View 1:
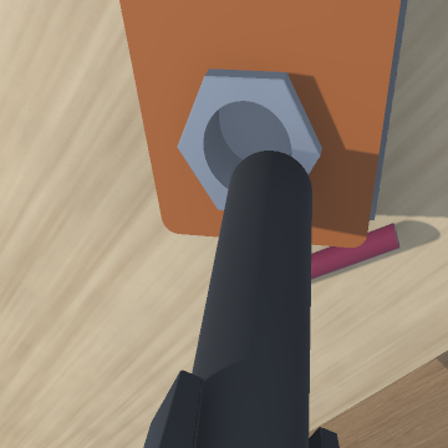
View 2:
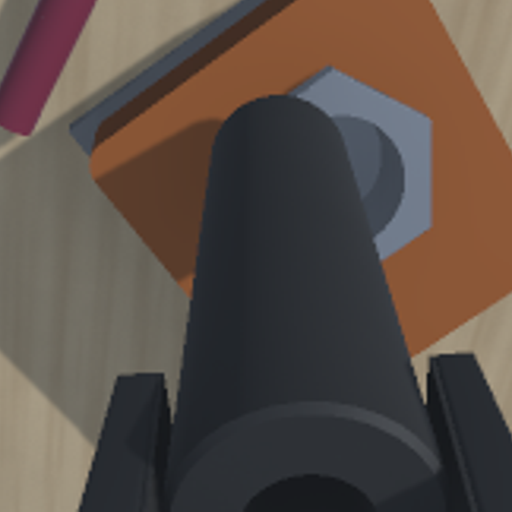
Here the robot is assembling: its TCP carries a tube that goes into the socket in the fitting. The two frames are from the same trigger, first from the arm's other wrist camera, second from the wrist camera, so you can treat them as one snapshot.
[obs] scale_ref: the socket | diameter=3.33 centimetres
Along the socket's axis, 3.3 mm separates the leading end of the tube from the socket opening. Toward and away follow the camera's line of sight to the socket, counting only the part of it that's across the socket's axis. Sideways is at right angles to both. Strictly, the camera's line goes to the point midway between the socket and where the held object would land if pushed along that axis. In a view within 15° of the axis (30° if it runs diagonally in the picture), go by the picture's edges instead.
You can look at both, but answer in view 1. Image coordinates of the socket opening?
x=247, y=152
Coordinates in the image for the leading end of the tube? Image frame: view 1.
x=270, y=194
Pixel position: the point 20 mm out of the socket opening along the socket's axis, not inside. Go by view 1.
x=236, y=178
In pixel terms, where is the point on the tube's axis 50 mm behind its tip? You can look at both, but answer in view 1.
x=262, y=274
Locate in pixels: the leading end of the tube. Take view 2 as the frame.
x=279, y=164
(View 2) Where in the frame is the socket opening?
x=338, y=185
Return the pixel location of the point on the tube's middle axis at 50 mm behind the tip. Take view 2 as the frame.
x=285, y=243
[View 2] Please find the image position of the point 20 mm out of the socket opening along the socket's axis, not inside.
x=354, y=209
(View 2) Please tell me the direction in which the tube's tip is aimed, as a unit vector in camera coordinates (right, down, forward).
[-0.06, -0.51, 0.86]
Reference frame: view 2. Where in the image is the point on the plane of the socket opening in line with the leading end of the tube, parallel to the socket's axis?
x=277, y=161
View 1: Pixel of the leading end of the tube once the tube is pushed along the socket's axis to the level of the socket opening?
x=271, y=190
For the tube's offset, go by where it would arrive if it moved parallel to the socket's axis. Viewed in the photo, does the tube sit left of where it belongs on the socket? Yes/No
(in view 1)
No
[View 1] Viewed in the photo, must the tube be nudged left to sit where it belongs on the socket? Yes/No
Yes
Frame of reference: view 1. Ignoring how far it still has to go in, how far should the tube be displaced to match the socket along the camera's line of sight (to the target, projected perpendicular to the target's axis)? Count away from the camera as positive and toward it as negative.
-9.1 mm
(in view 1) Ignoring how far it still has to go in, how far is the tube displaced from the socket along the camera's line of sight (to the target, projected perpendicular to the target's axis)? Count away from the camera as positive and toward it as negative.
+9.1 mm
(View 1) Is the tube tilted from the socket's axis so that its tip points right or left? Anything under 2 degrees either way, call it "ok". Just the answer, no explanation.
Left
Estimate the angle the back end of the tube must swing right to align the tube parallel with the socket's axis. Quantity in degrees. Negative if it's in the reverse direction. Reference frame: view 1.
-6
